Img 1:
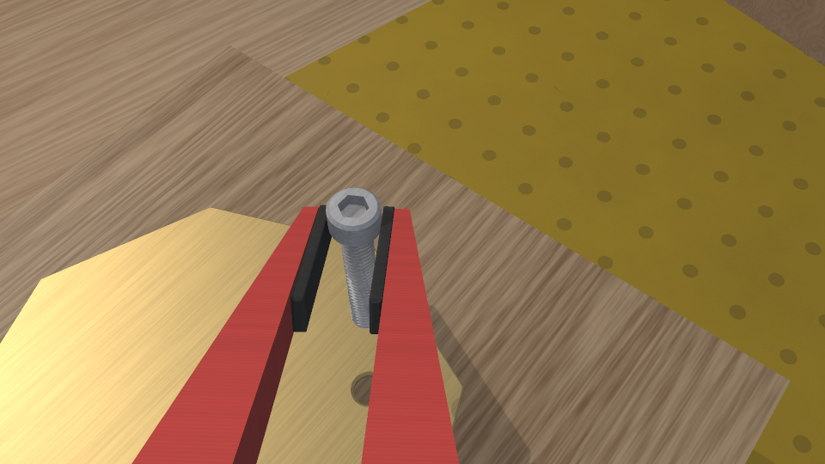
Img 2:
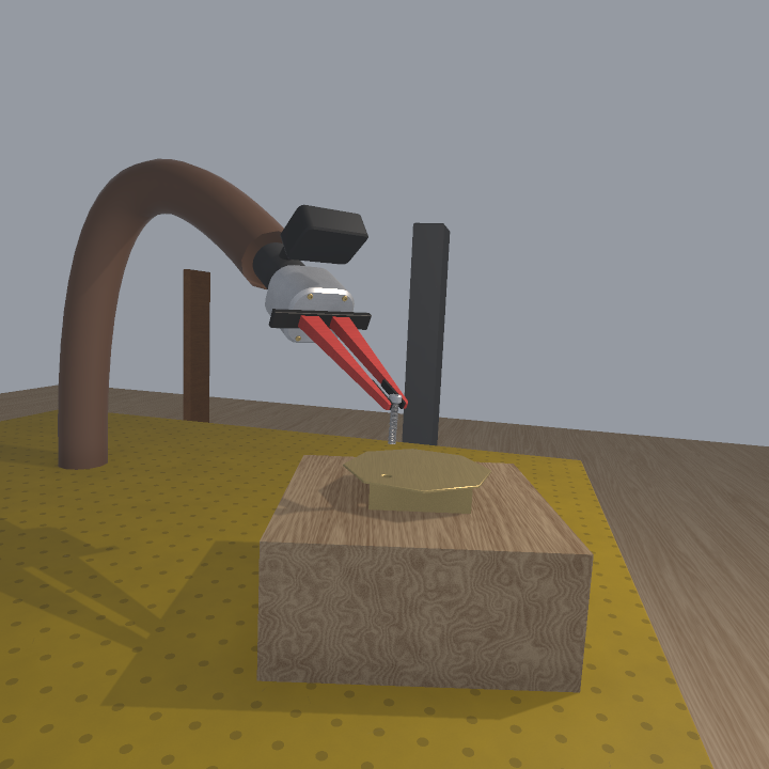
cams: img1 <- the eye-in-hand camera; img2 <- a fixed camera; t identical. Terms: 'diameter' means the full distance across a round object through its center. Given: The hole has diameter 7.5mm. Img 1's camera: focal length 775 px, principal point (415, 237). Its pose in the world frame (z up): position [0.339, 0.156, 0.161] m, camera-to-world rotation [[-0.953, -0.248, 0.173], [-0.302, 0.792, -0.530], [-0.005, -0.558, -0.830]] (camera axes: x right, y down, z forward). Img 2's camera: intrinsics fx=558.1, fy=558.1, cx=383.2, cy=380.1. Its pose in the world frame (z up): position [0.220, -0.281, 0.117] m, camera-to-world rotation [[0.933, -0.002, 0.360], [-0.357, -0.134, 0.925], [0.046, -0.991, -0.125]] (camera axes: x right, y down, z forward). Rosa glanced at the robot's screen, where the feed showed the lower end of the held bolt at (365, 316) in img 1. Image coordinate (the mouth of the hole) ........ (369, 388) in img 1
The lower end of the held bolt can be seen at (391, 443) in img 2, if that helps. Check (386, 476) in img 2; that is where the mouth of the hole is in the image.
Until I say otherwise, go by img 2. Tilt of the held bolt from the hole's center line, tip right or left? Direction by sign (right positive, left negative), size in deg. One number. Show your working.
Tip at (391, 443)
30 mm back along its center line: (394, 403)
If it were straight, that would be at (393, 403)
The difference has a component of 1.1 px right
At about 1.38 px/mm, that's 1.1 / 1.38 = 0.8 mm
Its upper end leans asin(0.8 / 30) = 2° that way, so its tip points left
So: -2

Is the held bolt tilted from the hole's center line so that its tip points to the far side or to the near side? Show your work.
If it were straight, the held bolt would be seen about 76° from end-on
It's seen about 75° from end-on
Its upper end leans 76 - 75 = 1° to the near side, so its tip points to the far side
So: far side

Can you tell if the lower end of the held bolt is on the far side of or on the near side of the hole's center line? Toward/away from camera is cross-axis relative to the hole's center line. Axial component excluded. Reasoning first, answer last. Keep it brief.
Img 2: tip at (391, 443), hole at (386, 476)
Img 1: tip at (365, 316), hole at (369, 388)
Let g be the gap along the axis, d the offset away from img 2's camera, and s the offset to the right in img 2
s ≈ 2.8 mm
In img 2 it looks 23.6 mm out along the axis: 0.96 g + 0.29 d = 23.6
In img 1 it looks 1.3 mm across the axis (right is positive): -0.76 d - 0.66 s = 1.3
Solving: g = 25.8 mm, d = -4.1 mm
So: near side

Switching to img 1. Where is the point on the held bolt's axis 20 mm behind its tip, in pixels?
(359, 261)

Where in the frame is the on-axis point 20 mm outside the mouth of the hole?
(364, 350)

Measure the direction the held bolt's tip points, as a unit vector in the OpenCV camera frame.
[0.01, 0.59, 0.81]

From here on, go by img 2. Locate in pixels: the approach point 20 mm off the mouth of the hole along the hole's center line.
(387, 449)

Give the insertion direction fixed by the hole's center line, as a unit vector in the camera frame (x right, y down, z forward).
[-0.05, 0.99, 0.13]

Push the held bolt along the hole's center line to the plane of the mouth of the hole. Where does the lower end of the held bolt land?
(390, 477)

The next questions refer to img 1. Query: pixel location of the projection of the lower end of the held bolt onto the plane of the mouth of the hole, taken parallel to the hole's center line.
(372, 369)
